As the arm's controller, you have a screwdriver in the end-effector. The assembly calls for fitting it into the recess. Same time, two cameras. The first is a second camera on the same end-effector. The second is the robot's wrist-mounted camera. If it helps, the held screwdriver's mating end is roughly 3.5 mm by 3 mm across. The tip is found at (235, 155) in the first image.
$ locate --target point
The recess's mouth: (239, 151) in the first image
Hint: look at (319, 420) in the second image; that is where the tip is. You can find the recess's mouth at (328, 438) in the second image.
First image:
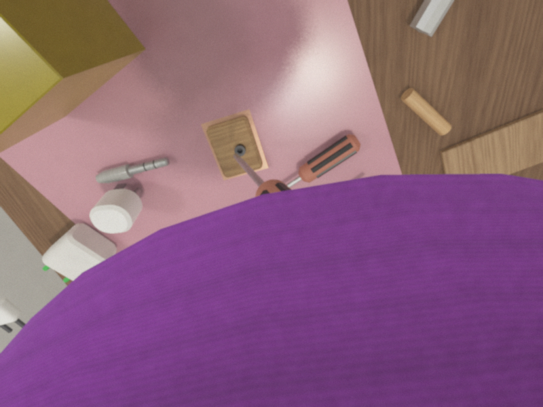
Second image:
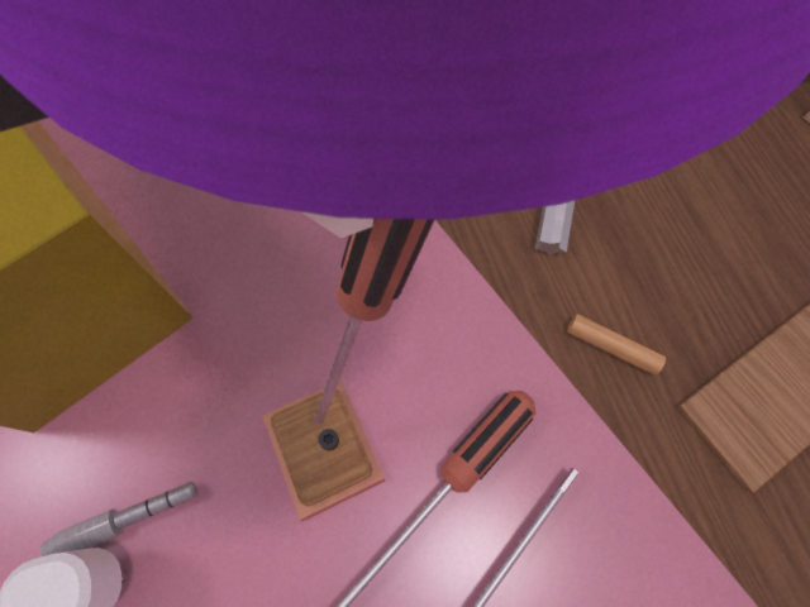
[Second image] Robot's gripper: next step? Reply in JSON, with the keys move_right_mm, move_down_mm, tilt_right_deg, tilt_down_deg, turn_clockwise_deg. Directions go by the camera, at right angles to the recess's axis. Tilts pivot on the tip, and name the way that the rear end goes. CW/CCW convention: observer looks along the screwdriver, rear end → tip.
{"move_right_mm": 1.1, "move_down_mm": 2.8, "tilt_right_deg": -15, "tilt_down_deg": 9, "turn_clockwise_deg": -1}
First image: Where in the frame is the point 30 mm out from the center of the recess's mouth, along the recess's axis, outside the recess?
(235, 167)
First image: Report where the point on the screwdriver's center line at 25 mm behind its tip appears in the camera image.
(244, 165)
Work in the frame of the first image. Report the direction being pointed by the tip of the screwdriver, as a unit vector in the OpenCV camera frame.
[-0.29, -0.34, 0.89]
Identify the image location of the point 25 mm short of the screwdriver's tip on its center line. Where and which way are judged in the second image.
(330, 390)
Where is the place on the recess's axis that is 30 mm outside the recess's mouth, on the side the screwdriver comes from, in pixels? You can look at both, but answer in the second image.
(316, 420)
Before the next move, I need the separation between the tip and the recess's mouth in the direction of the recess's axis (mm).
18.3
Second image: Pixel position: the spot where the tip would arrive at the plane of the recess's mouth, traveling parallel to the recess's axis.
(325, 431)
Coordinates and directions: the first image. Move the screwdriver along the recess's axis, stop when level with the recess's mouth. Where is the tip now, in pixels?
(238, 146)
